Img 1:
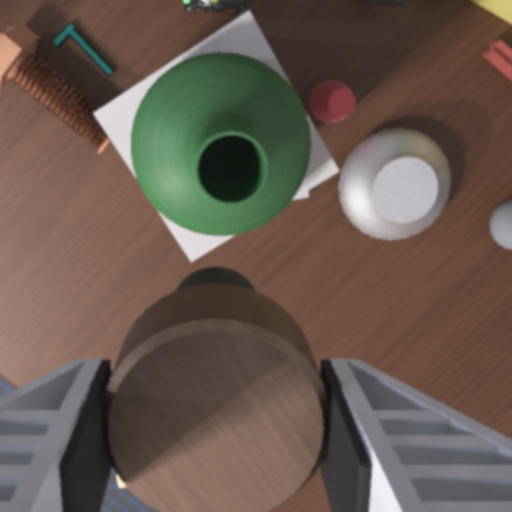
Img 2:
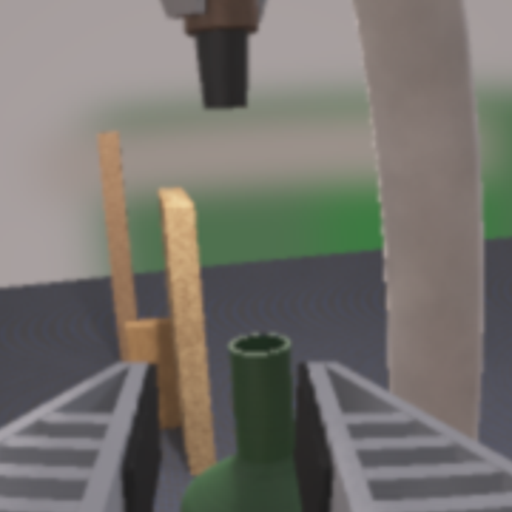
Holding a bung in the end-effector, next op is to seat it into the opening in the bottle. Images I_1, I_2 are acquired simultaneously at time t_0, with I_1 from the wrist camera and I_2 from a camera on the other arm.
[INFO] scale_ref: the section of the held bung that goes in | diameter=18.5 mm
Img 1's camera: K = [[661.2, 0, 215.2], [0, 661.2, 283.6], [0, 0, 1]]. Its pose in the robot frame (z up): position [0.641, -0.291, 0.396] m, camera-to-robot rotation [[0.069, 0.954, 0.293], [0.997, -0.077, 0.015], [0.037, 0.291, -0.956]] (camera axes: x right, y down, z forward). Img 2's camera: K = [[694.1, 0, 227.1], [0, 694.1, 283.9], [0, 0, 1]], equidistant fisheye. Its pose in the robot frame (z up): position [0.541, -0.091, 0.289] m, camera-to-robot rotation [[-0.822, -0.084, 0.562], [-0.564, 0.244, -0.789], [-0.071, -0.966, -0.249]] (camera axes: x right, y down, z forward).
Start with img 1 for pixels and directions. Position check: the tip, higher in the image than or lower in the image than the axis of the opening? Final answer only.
Lower

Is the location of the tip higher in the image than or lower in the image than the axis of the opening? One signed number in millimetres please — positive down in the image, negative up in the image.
13.7

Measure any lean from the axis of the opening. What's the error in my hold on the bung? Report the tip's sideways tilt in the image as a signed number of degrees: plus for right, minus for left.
2°
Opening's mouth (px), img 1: (231, 169)
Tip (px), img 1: (215, 309)
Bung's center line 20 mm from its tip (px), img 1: (215, 355)
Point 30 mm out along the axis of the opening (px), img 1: (239, 185)
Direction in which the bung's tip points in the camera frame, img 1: [0.00, -0.29, 0.96]
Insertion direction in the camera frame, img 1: [-0.04, -0.29, 0.96]
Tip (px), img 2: (225, 108)
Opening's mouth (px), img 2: (259, 343)
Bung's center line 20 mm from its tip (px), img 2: (222, 51)
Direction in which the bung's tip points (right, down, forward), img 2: [0.05, 0.97, 0.22]
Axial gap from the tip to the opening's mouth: 80.6 mm
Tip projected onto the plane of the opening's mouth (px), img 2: (241, 331)
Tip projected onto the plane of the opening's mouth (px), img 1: (205, 217)
